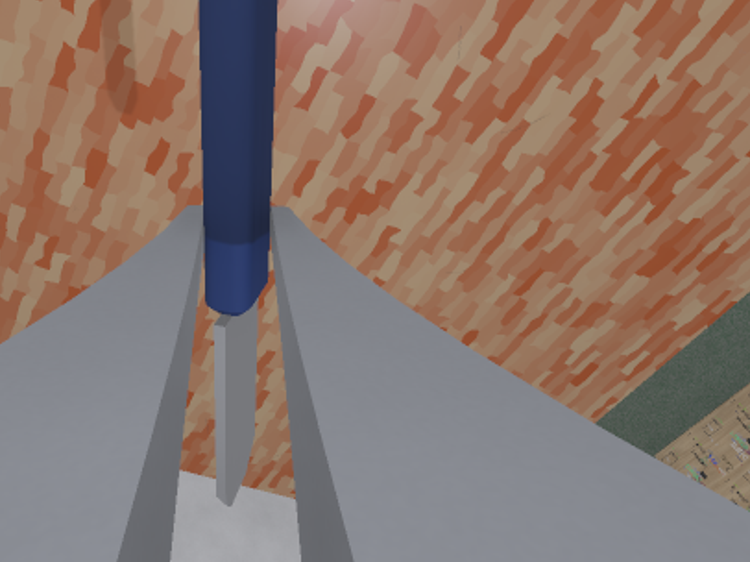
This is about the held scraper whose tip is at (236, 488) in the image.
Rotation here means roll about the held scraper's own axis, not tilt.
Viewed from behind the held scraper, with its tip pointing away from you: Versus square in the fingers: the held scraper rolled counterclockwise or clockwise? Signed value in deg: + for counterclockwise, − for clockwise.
-19.5
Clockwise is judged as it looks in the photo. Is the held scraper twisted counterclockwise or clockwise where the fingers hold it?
Clockwise
